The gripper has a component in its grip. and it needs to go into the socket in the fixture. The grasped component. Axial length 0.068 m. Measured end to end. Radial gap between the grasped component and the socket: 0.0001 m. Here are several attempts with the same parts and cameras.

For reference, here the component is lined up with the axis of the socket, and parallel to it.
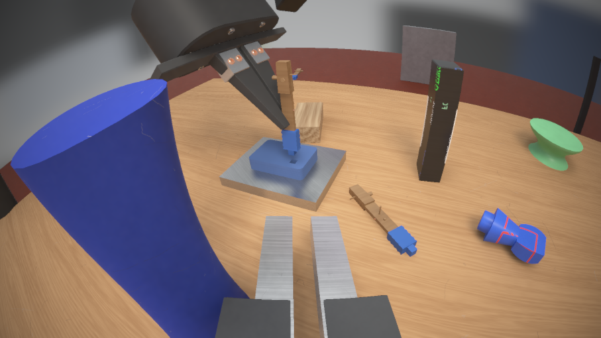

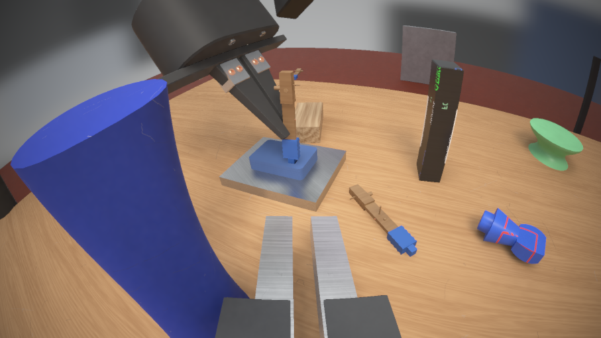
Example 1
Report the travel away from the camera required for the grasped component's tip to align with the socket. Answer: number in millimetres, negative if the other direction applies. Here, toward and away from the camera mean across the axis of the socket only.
+1

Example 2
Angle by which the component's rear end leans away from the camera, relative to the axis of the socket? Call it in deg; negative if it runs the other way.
-1

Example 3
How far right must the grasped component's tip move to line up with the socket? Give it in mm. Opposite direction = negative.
+1

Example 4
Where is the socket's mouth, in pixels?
(293, 161)

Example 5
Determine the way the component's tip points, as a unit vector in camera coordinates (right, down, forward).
[0.04, 0.81, 0.59]

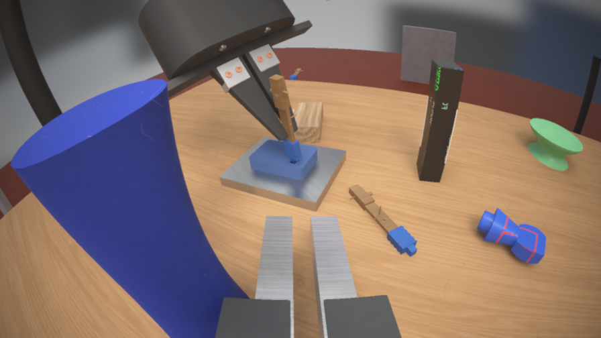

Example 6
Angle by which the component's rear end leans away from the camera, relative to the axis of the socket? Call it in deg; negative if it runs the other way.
-9

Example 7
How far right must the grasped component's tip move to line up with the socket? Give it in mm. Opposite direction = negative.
-1

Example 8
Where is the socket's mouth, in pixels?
(293, 161)

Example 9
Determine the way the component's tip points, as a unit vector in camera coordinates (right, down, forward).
[0.15, 0.71, 0.69]

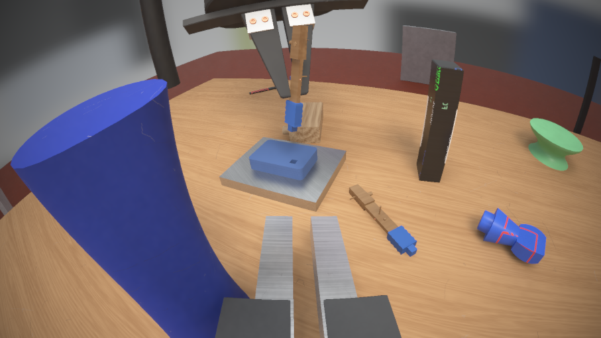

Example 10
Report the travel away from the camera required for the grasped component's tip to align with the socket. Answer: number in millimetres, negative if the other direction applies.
+8

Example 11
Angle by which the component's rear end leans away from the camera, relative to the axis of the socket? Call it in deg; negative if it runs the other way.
+6

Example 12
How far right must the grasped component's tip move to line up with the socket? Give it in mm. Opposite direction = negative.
-1

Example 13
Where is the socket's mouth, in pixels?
(293, 161)

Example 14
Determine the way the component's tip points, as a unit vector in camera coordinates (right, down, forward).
[-0.08, 0.87, 0.48]

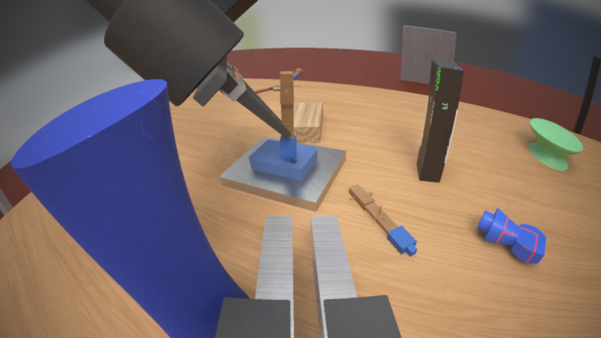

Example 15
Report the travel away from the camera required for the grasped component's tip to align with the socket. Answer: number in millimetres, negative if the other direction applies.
-3

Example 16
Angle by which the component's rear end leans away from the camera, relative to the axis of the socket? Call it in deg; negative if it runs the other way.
-5

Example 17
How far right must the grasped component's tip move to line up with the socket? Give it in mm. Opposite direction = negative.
+3

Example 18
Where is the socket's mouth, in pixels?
(293, 161)

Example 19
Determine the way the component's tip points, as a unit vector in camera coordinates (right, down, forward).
[0.00, 0.76, 0.64]

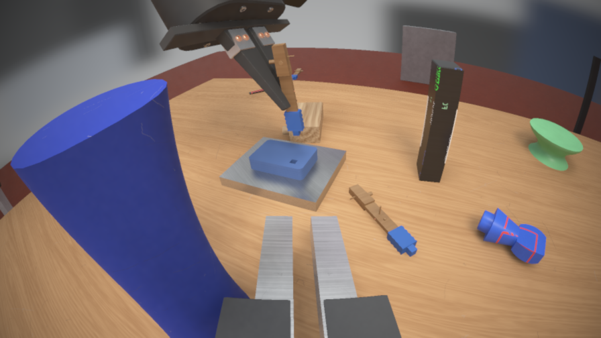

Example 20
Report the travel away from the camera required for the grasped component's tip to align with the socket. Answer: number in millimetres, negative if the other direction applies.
-9

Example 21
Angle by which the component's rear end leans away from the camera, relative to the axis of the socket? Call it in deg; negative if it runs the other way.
-4

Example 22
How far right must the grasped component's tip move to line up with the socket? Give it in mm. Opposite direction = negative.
-5

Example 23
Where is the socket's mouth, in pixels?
(293, 161)

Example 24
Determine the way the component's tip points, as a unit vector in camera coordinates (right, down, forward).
[0.16, 0.76, 0.63]

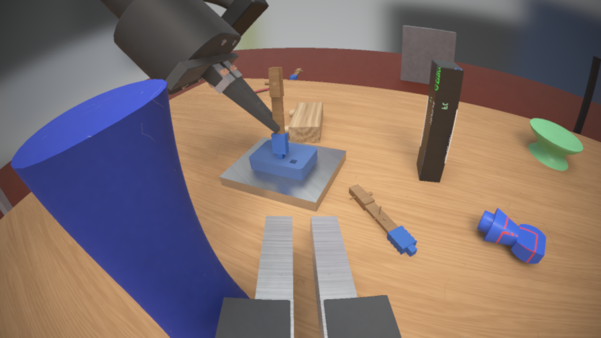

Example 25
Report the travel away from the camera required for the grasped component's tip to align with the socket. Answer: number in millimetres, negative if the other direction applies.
-6

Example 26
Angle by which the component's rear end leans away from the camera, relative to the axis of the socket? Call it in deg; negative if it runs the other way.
+10

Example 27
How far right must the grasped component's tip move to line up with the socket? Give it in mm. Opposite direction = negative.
+9

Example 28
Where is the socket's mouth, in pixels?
(293, 161)

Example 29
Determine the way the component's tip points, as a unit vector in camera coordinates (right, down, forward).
[0.04, 0.91, 0.42]

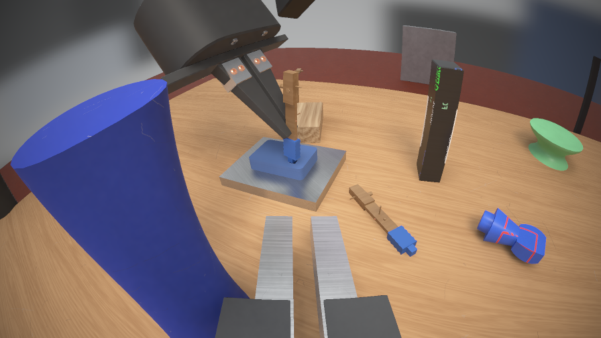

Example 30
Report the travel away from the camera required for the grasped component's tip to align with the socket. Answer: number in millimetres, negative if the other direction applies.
0

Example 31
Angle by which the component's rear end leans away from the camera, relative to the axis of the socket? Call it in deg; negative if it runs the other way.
-3

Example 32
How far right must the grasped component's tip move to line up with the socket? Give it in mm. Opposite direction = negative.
+1

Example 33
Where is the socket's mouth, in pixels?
(293, 161)

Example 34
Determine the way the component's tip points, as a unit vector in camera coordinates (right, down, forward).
[0.00, 0.79, 0.61]
